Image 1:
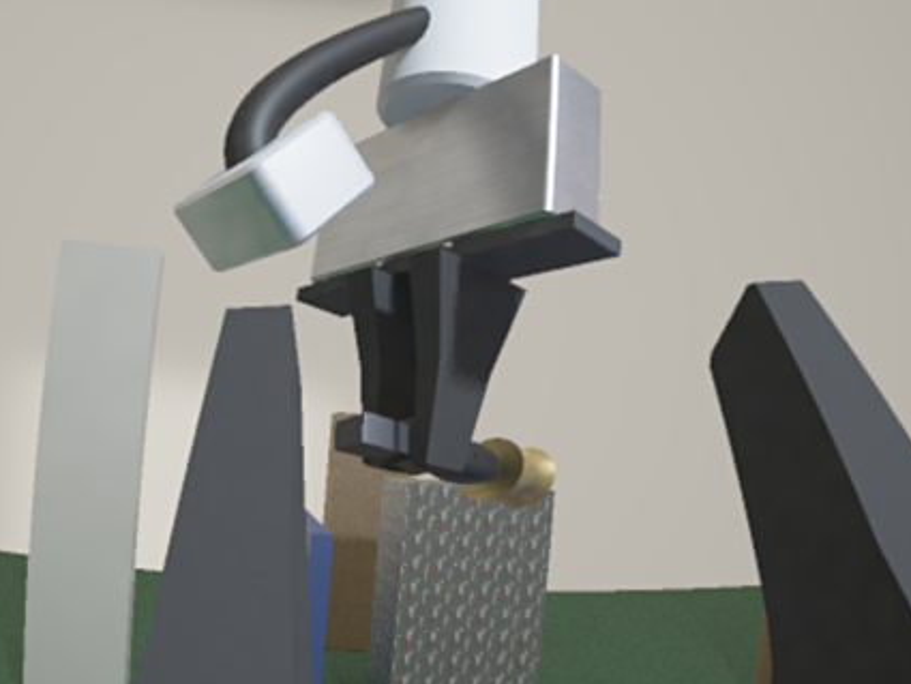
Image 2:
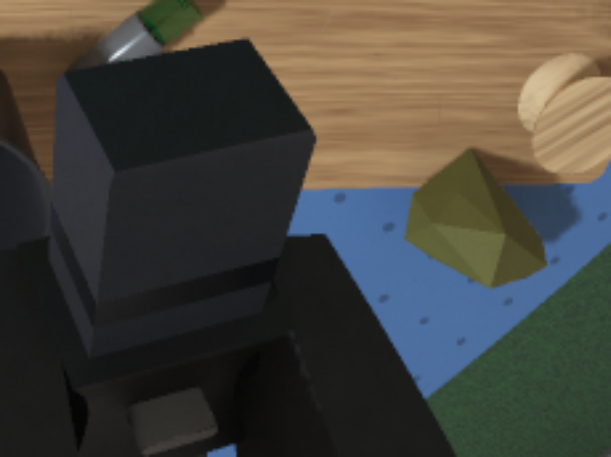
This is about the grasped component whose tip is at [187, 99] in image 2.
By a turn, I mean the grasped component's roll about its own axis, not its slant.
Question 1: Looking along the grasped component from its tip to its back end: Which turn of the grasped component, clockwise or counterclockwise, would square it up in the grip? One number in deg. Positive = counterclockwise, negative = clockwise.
-11
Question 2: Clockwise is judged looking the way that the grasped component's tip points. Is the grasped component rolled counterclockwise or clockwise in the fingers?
clockwise
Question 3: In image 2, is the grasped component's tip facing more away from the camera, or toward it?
toward
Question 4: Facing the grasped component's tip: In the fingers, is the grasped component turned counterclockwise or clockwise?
counterclockwise
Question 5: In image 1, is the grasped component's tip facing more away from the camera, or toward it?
toward
